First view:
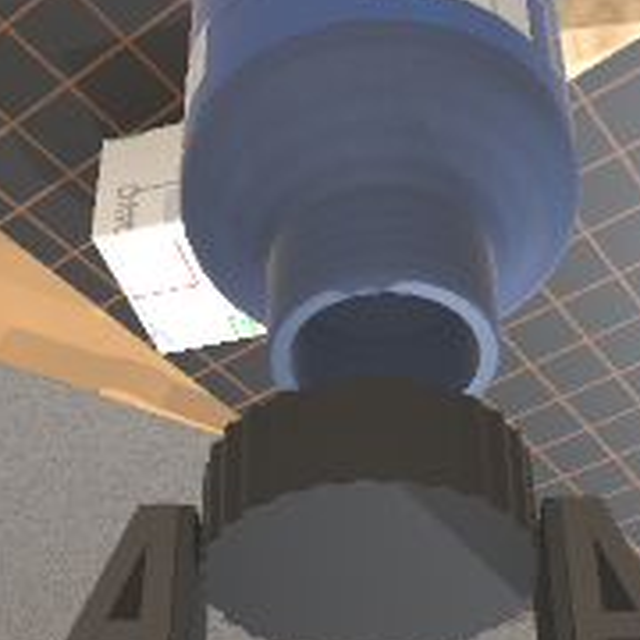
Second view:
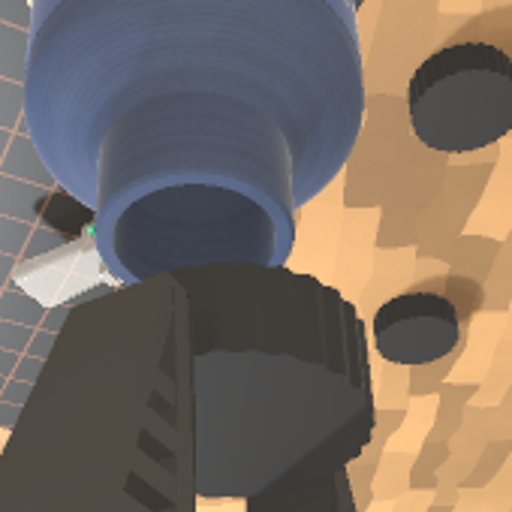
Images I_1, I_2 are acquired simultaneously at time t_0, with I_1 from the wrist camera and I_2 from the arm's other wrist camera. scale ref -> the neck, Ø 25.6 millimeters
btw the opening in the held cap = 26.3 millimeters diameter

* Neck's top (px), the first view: (384, 361)
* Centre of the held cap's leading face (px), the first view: (367, 482)
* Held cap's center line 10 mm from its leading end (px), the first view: (370, 570)
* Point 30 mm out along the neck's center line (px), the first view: (391, 599)
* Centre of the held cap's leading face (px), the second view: (228, 350)
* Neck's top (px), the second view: (194, 242)
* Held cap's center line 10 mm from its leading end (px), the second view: (230, 424)
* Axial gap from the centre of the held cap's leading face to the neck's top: 2.0 cm
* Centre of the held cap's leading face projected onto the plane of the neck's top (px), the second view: (224, 217)
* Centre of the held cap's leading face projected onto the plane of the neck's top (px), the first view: (364, 326)

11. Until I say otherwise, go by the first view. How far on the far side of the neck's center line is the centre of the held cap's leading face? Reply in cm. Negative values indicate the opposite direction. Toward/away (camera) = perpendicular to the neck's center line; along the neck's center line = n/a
-0.6

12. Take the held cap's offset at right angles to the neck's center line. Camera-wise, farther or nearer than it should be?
Nearer

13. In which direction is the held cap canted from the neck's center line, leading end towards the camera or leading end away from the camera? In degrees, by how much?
0.0°

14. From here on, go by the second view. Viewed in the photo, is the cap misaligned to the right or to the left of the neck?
Right

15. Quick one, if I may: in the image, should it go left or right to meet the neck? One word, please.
left
